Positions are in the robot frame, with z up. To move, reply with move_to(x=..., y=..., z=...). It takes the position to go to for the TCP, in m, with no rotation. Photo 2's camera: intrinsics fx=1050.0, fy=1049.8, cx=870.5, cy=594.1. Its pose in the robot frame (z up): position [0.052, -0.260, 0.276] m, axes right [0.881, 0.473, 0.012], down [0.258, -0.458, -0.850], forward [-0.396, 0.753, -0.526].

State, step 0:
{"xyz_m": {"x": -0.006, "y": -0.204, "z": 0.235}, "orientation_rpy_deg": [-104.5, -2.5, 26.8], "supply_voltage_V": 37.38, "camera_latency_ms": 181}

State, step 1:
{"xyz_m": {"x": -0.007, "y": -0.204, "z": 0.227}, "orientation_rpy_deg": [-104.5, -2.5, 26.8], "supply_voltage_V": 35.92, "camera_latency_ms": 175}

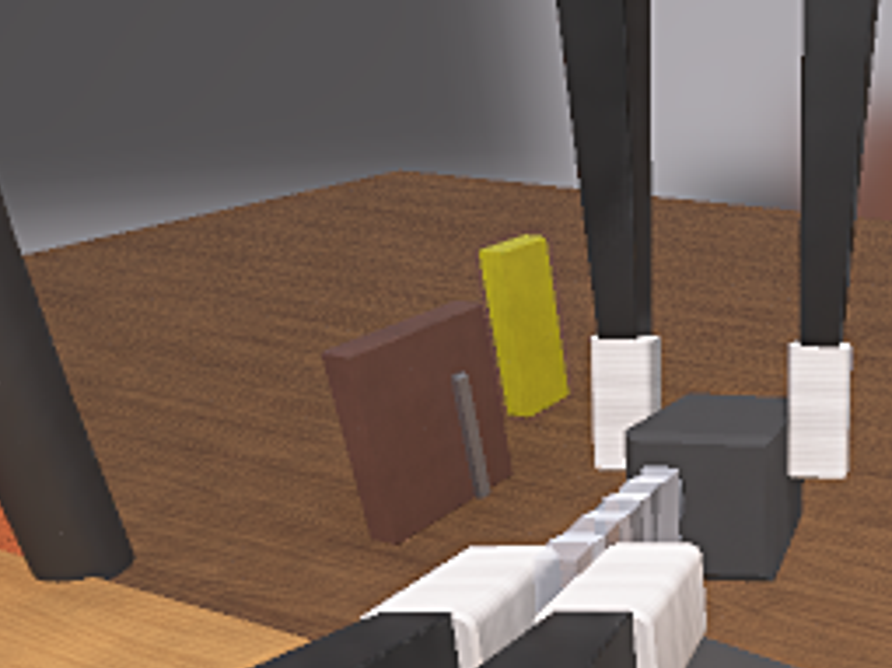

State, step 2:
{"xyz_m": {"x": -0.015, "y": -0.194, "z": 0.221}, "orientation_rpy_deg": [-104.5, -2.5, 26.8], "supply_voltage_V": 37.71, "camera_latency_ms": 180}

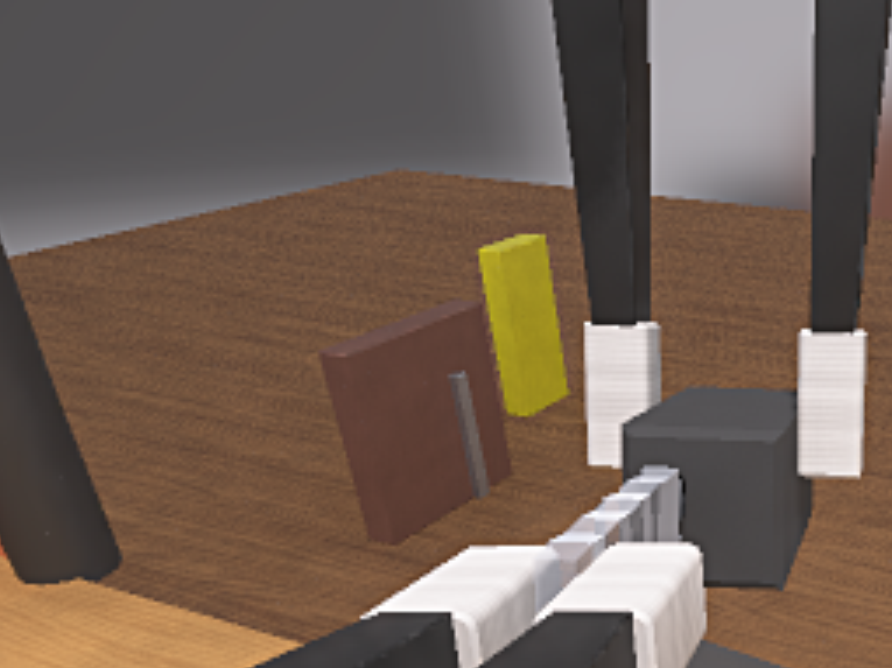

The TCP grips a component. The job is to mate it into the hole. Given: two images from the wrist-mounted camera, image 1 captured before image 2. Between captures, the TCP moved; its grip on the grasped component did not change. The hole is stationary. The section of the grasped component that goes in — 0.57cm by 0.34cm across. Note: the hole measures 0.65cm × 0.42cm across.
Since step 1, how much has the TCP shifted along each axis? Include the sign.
{"x": -0.008, "y": 0.010, "z": -0.006}

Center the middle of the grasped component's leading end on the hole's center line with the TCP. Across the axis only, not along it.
move_to(x=-0.015, y=-0.194, z=0.221)
